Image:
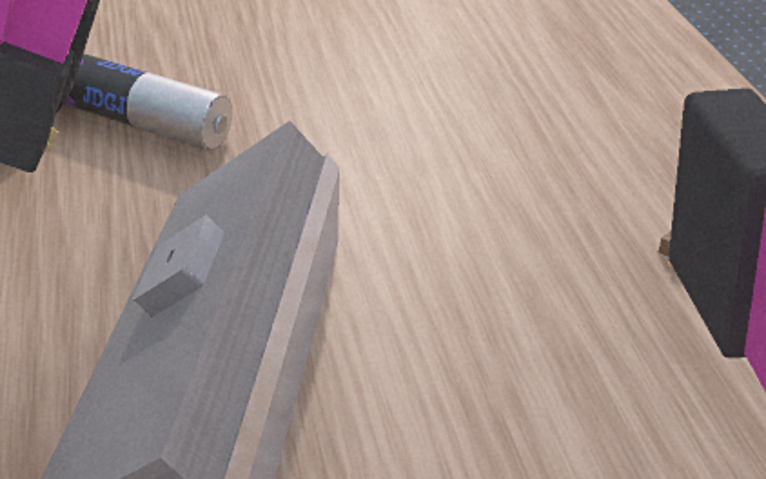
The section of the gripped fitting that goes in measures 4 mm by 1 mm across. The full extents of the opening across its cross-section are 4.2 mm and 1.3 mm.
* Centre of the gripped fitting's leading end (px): (54, 139)
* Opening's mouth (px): (170, 256)
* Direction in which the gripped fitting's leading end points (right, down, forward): [0.72, 0.57, 0.40]
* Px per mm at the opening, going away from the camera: 1.6
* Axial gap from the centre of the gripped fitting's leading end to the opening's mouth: 29 mm
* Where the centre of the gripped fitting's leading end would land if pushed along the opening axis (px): (170, 254)

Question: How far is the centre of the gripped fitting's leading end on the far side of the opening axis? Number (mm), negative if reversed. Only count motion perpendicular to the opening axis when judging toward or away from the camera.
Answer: 1

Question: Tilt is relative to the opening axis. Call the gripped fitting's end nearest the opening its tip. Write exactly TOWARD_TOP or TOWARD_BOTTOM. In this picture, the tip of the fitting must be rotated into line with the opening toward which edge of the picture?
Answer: TOWARD_BOTTOM

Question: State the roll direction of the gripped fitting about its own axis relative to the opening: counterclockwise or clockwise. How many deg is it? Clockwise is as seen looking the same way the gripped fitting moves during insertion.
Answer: Hard to tell from this view: somewhere between 17.0° clockwise and 20.0° counterclockwise. I'd look again from closer, or from another side.
